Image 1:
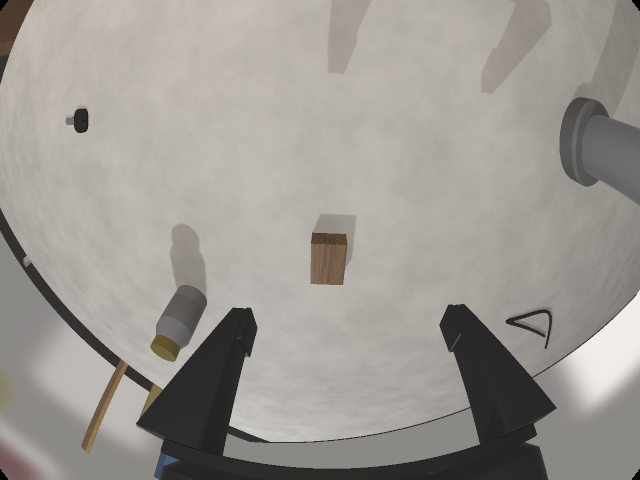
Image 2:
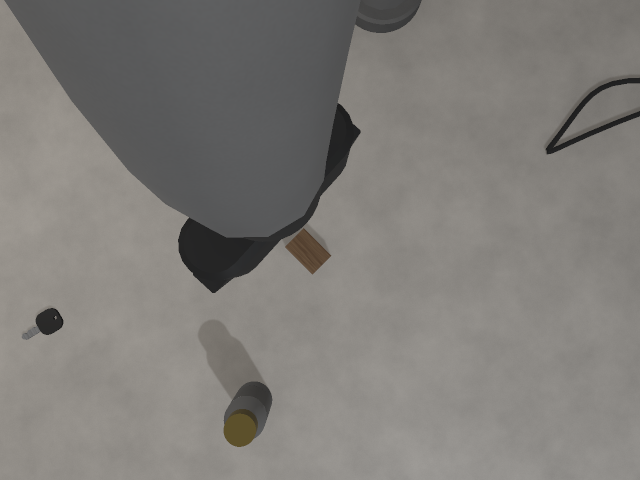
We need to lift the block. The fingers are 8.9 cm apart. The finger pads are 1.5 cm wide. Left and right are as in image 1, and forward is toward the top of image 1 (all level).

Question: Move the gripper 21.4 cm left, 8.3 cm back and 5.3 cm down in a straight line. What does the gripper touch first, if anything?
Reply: The bottle
